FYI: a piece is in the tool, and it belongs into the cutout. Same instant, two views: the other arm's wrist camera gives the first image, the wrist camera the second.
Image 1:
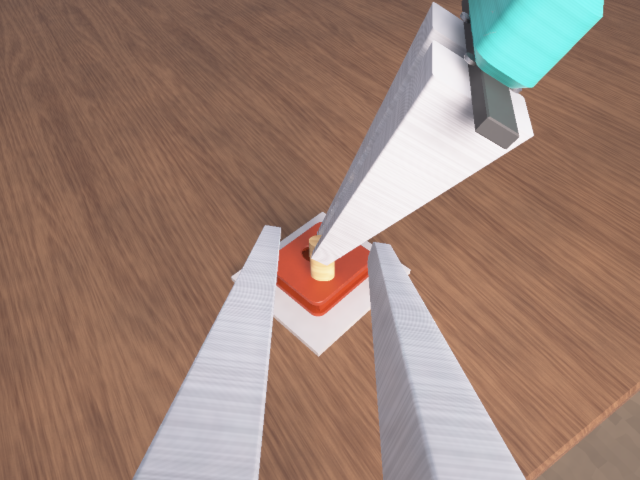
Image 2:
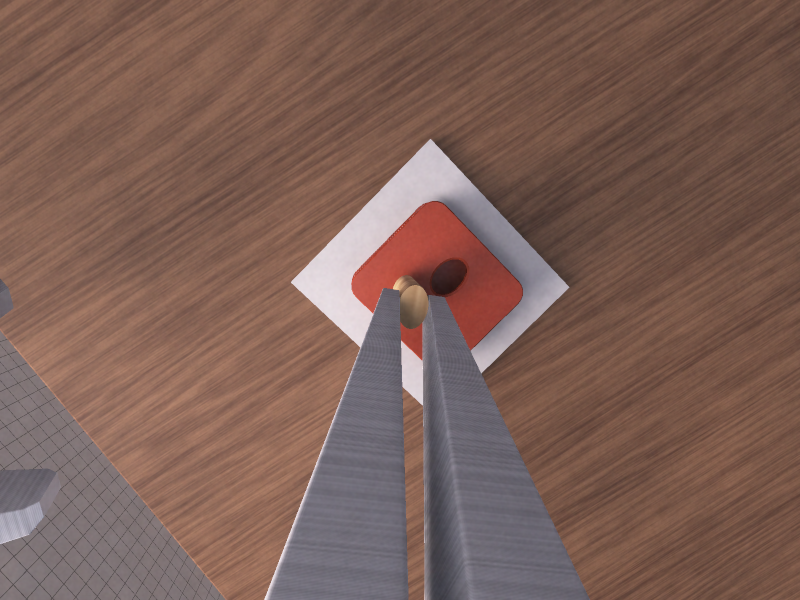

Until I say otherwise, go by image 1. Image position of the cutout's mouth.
(312, 253)

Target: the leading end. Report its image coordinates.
(322, 274)

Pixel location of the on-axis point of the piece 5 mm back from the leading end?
(322, 269)

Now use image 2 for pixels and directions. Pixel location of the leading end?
(404, 293)

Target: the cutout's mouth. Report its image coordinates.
(449, 277)

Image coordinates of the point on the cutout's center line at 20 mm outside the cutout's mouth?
(460, 284)

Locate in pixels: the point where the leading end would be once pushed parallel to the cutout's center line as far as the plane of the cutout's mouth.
(404, 293)

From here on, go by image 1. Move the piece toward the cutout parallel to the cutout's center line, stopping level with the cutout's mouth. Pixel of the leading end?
(322, 275)

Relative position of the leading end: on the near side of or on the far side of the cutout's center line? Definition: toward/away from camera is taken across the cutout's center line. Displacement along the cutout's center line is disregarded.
near side

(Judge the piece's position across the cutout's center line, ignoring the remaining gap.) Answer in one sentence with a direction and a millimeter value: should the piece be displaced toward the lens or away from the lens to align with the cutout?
It should be displaced 16.7 mm away from the lens.

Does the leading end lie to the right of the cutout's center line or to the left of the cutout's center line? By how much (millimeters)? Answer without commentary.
5.3 mm right

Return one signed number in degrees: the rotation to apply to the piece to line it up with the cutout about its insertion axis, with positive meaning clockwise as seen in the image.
35

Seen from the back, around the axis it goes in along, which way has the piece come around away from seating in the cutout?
Counterclockwise

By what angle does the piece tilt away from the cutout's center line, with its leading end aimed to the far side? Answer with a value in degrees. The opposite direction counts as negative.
0

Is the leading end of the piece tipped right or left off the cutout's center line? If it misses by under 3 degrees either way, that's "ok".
ok
